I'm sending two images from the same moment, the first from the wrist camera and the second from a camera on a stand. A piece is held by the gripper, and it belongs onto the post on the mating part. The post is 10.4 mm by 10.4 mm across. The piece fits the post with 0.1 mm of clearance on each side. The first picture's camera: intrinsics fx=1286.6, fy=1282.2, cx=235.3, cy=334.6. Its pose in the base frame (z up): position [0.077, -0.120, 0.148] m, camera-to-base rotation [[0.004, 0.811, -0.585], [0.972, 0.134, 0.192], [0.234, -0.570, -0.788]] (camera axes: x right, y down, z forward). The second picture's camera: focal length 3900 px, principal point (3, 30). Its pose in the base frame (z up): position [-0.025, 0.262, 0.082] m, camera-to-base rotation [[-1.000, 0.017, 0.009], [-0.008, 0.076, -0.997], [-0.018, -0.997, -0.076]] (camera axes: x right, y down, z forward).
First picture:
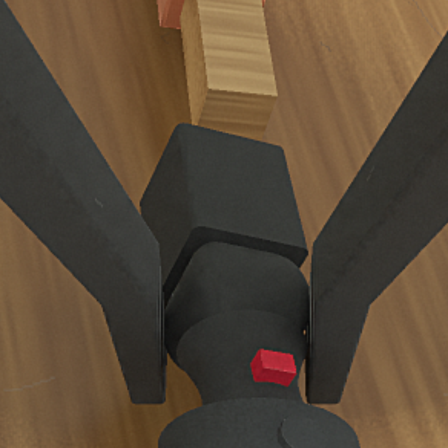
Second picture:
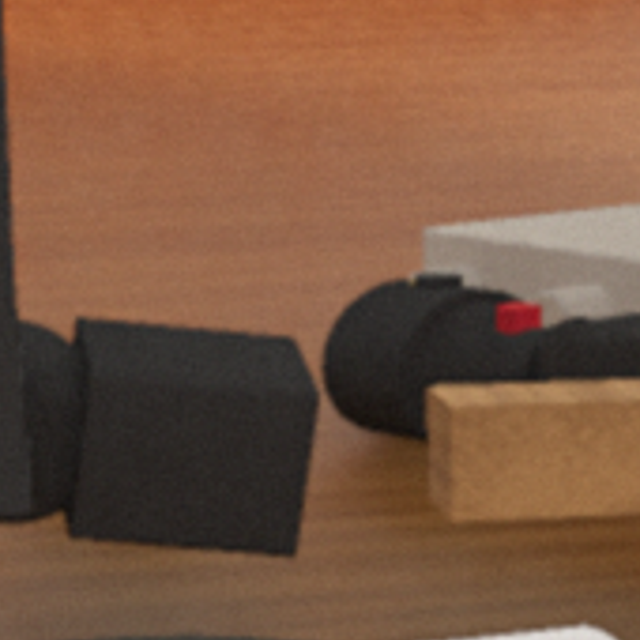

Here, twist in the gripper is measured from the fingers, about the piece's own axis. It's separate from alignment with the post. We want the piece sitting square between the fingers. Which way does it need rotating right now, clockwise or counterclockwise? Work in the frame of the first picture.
It needs rotating counterclockwise, by 23°.

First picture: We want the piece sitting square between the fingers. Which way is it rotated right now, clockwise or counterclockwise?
Right now it's rotated clockwise, by 23°.

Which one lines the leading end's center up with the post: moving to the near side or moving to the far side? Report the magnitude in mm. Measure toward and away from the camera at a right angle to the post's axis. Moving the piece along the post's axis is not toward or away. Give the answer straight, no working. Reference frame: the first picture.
1.7 mm to the far side

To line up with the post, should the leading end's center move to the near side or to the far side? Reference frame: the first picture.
far side

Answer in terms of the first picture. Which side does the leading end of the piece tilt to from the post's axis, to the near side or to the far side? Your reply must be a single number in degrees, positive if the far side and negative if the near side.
7

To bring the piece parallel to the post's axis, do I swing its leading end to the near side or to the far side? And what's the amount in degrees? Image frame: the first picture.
7° to the near side
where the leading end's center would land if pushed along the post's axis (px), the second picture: (428, 441)
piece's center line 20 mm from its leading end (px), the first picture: (229, 276)
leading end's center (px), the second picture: (296, 446)
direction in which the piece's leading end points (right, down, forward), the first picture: [-0.13, -0.74, 0.66]
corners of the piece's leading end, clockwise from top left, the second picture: (295, 333), (322, 392), (296, 562), (271, 496)

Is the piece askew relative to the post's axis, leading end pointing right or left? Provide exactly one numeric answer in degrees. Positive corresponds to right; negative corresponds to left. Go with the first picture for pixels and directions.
-2

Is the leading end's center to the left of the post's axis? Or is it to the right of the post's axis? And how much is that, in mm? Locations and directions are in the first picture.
4.6 mm left
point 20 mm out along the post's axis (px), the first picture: (249, 221)
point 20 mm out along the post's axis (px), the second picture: (221, 460)

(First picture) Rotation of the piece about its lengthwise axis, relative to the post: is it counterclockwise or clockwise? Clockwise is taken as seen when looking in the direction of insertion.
clockwise

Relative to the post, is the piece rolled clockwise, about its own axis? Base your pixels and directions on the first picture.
yes
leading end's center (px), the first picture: (210, 176)
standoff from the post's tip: 12.4 mm
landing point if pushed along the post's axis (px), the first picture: (203, 113)
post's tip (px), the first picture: (234, 117)
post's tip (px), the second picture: (439, 453)
